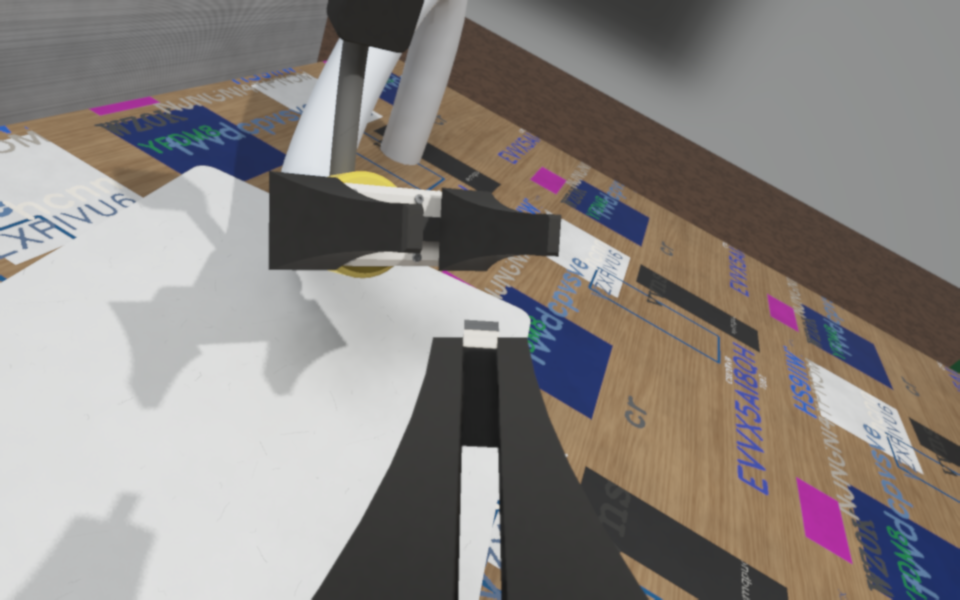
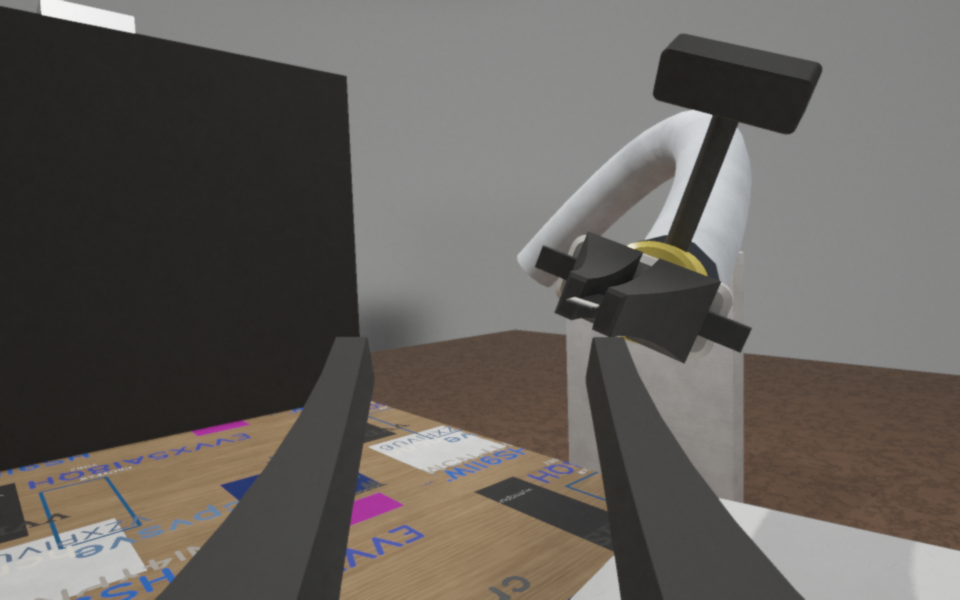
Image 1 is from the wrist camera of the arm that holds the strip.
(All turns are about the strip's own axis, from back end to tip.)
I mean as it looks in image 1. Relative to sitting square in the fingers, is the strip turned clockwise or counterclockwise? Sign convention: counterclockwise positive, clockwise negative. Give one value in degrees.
-5.3
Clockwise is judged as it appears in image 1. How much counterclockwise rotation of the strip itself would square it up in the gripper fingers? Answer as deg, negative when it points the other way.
5.3
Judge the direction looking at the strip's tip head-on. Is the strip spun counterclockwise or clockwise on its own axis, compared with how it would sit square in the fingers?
counterclockwise
